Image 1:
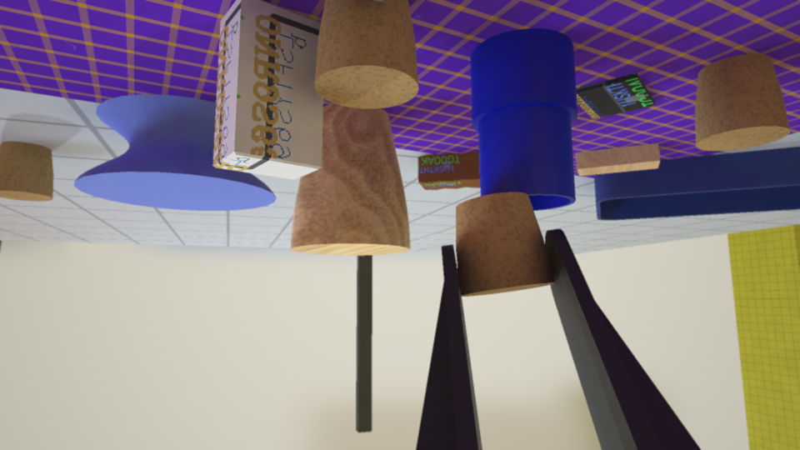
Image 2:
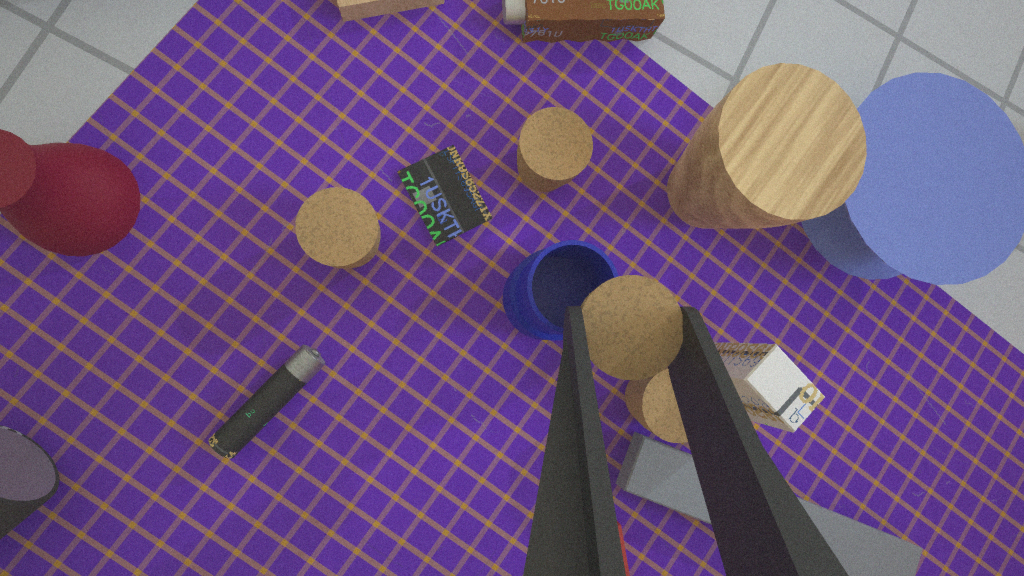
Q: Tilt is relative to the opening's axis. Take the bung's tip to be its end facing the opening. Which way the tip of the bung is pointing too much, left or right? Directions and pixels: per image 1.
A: It points too much to the left.
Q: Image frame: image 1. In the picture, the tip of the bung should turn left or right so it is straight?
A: right
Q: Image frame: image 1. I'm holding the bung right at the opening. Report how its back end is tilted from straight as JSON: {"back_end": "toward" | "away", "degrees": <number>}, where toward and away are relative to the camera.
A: {"back_end": "toward", "degrees": 2}
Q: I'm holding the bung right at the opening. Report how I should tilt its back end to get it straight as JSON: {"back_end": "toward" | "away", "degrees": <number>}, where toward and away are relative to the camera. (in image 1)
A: {"back_end": "away", "degrees": 2}
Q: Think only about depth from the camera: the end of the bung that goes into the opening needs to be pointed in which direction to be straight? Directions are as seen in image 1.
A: Toward the camera
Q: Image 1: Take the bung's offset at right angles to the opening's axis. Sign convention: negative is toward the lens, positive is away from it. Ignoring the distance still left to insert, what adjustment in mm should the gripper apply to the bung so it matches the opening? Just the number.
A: 12
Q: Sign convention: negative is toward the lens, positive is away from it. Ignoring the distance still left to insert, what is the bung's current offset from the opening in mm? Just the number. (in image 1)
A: -12
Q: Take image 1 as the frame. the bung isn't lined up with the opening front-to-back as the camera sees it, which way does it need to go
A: back, away from the camera
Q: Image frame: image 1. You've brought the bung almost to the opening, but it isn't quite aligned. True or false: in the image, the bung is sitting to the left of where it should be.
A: True
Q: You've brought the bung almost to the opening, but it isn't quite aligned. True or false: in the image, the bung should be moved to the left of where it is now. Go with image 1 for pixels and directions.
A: False
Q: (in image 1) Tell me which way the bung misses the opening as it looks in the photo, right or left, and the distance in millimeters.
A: Left, 10 millimeters
